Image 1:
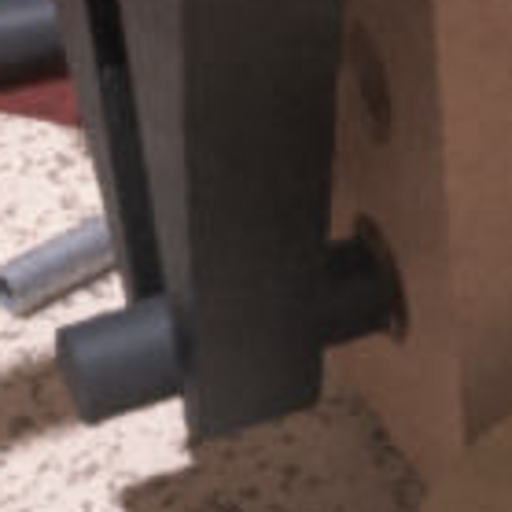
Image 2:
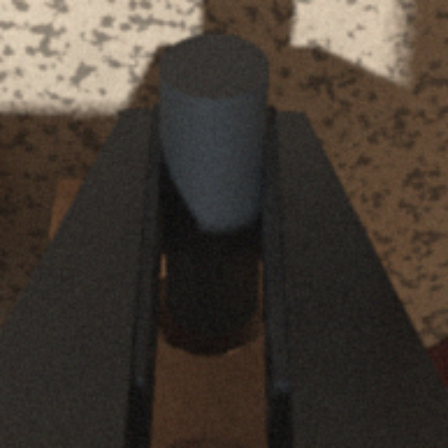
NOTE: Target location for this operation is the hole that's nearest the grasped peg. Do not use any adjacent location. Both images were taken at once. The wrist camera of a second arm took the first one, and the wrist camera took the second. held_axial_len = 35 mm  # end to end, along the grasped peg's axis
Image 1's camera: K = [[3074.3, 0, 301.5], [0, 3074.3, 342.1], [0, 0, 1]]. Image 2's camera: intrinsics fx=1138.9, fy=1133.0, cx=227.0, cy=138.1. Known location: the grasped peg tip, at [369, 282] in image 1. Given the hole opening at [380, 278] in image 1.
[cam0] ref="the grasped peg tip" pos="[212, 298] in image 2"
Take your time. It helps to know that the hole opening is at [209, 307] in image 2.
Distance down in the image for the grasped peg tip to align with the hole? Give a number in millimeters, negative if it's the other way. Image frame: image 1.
0
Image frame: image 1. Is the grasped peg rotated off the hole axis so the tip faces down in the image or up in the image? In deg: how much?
0°
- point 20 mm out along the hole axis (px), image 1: [212, 331]
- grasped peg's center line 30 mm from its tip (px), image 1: [116, 363]
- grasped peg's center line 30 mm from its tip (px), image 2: [213, 103]
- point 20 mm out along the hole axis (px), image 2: [210, 185]
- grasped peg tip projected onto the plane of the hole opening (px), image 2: [211, 305]
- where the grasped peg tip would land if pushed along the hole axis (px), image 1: [379, 279]
